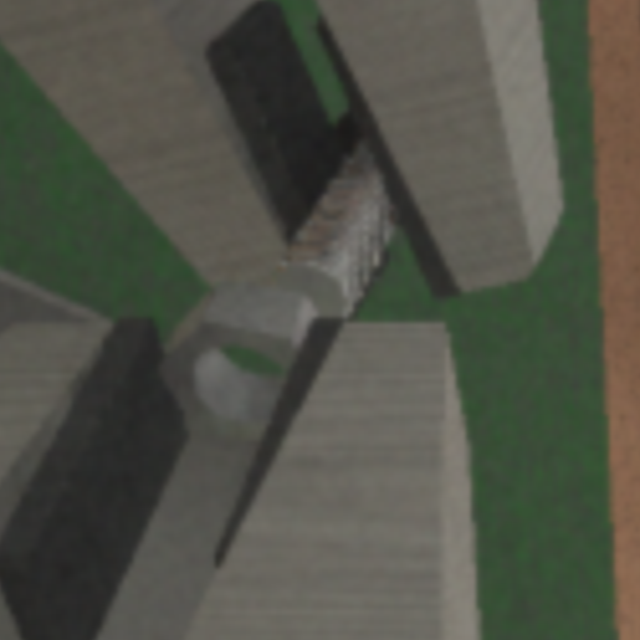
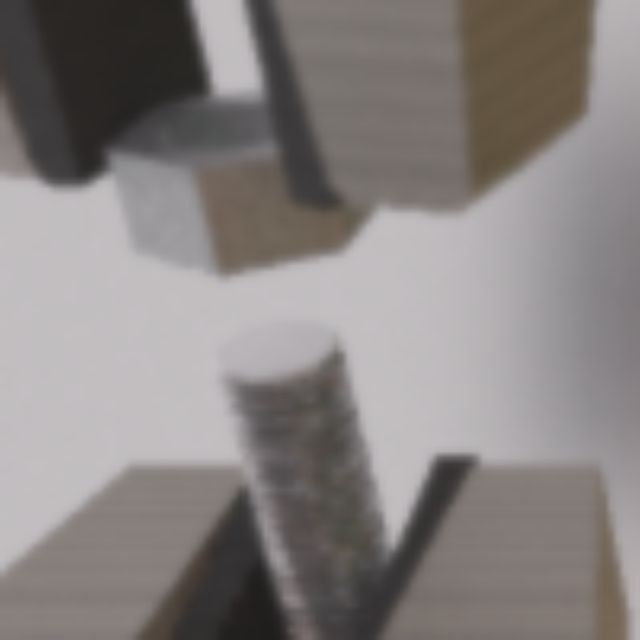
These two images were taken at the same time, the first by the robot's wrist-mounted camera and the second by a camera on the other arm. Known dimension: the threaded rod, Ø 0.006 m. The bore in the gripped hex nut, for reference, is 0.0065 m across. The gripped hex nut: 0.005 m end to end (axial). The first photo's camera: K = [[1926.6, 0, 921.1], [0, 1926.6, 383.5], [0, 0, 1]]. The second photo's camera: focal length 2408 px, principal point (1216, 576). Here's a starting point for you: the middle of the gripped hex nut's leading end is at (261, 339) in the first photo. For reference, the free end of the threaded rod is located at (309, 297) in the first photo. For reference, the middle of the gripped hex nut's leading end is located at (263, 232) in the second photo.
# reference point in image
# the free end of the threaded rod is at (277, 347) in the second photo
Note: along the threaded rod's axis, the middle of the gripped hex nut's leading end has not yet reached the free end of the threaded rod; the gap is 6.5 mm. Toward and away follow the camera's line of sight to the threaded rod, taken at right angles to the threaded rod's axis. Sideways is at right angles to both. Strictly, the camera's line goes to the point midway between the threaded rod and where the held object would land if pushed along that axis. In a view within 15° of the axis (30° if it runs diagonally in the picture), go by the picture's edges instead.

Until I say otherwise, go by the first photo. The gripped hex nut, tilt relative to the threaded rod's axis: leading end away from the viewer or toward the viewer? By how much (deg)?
Toward, 2 degrees

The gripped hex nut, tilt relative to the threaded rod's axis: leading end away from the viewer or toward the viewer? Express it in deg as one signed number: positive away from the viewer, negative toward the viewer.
-2

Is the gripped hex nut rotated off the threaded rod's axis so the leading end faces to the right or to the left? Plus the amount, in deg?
Left, 4 degrees

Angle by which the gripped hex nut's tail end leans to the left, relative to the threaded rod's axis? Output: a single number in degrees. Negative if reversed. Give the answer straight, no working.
-4
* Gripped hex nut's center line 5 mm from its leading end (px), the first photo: (242, 384)
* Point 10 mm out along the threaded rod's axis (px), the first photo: (265, 373)
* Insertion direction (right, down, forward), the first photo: [0.04, -0.56, 0.83]
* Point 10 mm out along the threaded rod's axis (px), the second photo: (227, 154)
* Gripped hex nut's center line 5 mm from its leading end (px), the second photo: (238, 127)
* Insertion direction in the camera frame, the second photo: [0.00, 0.82, 0.58]
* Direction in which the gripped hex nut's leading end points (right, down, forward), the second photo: [0.02, 0.86, 0.51]
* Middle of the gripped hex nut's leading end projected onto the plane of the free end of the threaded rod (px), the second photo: (295, 356)
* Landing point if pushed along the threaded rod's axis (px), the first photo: (290, 290)
